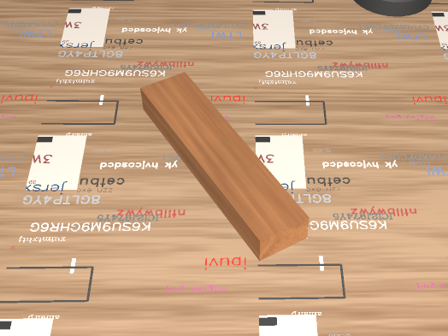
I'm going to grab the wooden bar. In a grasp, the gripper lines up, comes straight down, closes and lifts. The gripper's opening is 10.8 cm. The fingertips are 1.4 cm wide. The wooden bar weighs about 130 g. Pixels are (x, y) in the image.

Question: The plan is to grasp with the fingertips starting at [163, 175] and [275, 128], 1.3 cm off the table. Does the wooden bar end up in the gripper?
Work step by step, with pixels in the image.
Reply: Way in: clear.
The fingers overlap it by 1.1 cm from their tips.
Width at the pads: 4.3 cm
Once gripped, the pads press on it head-on.
Weight: about 130 g
Center of mass: [219, 158], 0.6 cm horizontally from the middle of where it's gripped
The pads can hold that.
Answer: Yes
